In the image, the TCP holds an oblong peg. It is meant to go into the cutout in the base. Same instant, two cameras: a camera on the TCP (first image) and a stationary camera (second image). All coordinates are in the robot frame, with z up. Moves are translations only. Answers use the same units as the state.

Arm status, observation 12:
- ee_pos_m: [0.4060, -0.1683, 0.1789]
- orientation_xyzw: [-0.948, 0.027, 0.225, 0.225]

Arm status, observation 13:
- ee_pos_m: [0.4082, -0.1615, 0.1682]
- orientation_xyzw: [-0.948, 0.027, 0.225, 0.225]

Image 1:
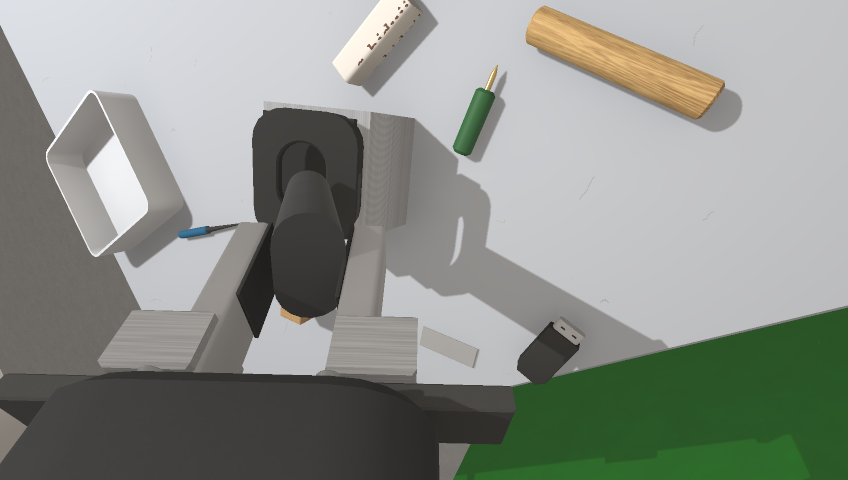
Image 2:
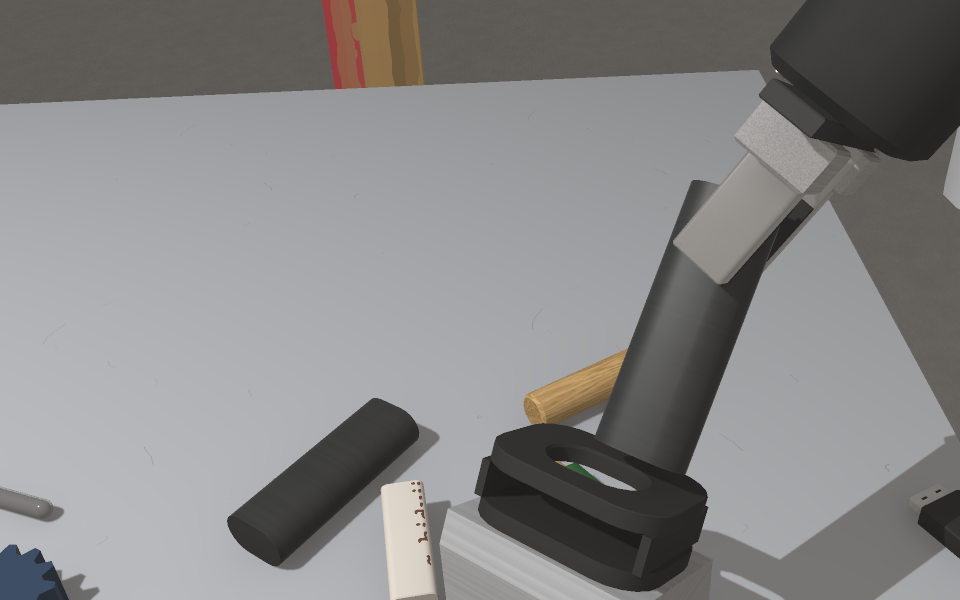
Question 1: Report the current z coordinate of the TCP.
0.1682 m

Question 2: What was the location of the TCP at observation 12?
[0.4060, -0.1683, 0.1789]

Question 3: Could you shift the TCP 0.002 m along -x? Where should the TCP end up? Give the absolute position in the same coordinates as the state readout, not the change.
[0.4062, -0.1615, 0.1682]
